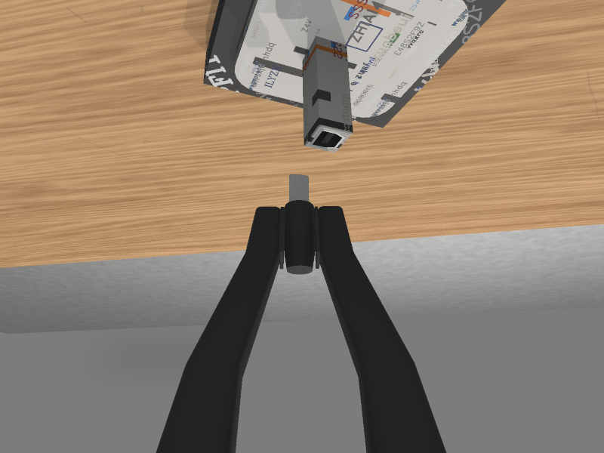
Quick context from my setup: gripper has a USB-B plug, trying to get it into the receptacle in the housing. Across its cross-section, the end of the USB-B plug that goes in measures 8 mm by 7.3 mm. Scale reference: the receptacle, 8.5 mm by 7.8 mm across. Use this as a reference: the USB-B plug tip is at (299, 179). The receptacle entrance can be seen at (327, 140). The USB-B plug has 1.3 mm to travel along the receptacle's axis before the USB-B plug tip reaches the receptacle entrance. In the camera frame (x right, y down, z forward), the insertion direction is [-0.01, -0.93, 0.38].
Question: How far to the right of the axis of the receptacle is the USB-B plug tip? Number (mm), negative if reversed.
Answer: -10.7
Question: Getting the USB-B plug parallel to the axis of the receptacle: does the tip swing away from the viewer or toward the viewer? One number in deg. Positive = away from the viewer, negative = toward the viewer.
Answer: 0
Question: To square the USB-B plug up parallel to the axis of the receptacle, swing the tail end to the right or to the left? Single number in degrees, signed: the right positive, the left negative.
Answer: 0
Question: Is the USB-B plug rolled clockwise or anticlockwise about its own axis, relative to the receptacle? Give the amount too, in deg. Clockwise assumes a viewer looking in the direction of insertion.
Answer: 22 degrees anticlockwise
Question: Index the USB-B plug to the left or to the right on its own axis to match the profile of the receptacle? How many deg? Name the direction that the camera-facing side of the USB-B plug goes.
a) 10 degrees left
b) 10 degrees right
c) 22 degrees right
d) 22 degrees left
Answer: c
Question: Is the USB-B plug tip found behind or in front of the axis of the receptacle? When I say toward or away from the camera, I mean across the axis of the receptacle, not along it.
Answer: behind
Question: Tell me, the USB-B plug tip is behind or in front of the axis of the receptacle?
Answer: behind
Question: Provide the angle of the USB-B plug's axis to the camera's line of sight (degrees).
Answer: 62
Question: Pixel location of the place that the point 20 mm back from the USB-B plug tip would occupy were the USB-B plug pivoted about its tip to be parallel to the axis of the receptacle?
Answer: (299, 227)
